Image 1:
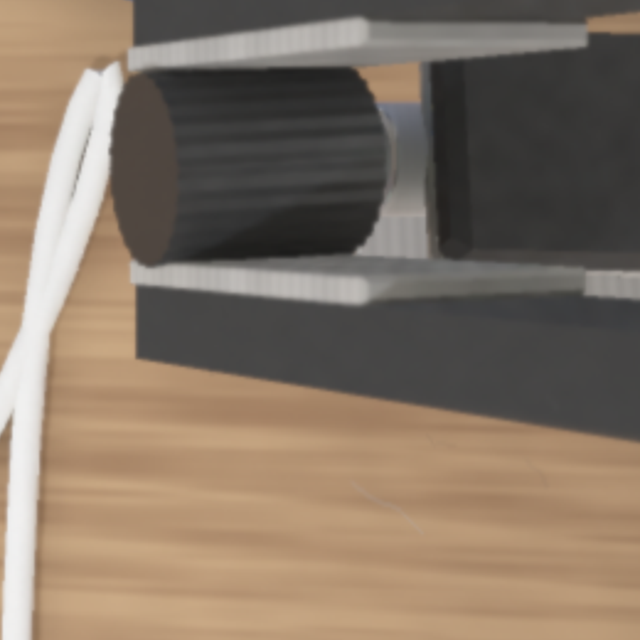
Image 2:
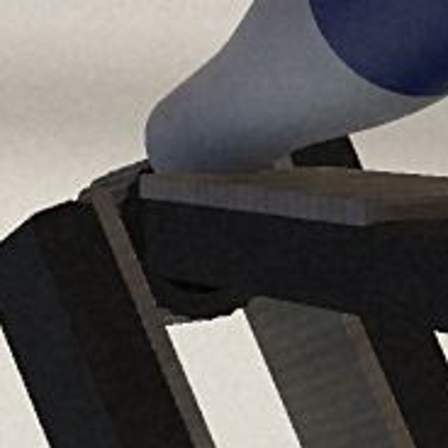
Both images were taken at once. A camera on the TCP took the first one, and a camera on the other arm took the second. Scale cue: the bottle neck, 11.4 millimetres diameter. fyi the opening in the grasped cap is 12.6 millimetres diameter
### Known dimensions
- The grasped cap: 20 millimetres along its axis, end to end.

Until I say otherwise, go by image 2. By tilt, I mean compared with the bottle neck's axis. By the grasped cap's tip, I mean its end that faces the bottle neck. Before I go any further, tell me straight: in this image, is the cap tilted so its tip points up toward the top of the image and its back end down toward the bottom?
No
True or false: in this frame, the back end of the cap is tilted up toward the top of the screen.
True
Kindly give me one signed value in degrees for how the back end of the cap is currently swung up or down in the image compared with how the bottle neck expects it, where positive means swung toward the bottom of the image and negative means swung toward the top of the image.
-8°
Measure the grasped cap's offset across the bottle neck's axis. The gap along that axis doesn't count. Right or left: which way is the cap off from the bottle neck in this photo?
It's off to the right.
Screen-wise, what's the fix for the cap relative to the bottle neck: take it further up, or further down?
Take it further up on the screen.
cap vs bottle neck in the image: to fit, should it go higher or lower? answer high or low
high
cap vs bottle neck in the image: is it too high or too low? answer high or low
low
